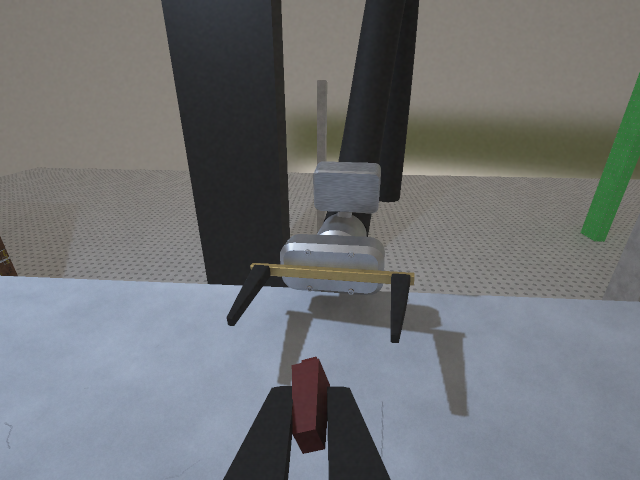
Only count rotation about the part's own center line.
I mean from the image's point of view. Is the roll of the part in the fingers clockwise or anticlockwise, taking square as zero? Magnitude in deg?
18 degrees anticlockwise

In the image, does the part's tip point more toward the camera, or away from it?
away

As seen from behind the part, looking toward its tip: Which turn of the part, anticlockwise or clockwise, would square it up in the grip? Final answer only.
clockwise
